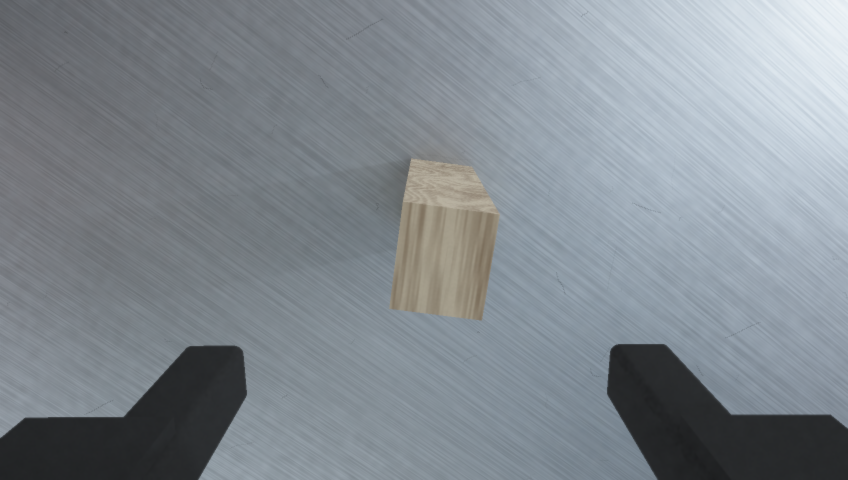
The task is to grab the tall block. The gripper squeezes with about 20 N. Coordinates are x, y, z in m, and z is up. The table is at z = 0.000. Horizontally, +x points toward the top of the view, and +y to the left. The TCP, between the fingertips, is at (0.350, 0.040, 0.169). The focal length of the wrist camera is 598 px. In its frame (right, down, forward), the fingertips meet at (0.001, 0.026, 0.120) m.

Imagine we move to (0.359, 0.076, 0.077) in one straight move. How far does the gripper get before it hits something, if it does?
About 0.067 m

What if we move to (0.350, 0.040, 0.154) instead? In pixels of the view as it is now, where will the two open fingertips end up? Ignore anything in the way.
(266, 339) and (586, 338)

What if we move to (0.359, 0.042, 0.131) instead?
(280, 269) and (558, 268)
